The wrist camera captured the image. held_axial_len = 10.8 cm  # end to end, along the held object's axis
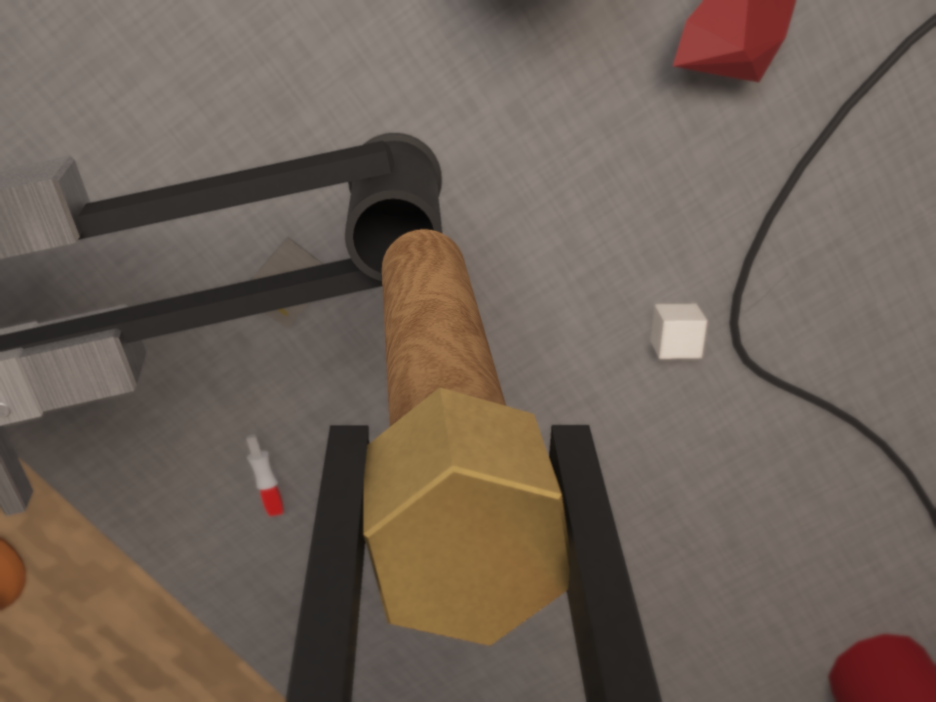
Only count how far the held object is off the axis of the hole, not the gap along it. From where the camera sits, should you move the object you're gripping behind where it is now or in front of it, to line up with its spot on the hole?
In front

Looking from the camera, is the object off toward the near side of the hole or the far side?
Far side

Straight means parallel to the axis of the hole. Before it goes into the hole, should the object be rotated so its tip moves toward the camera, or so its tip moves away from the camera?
It should be rotated so its tip moves toward the camera.

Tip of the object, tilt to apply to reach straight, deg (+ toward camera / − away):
3°

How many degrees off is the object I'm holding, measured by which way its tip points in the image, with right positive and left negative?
-2°
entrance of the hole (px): [393, 237]
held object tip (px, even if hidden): [423, 267]
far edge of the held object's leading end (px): [423, 301]
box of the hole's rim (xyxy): [353, 198, 434, 275]
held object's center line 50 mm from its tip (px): [439, 361]
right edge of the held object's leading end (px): [459, 267]
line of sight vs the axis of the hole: 21°
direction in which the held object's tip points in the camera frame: [-0.10, -0.42, 0.90]

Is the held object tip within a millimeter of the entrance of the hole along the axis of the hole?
no
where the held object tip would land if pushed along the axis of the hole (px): [422, 248]
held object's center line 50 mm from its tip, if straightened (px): [428, 374]
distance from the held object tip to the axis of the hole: 7.3 mm
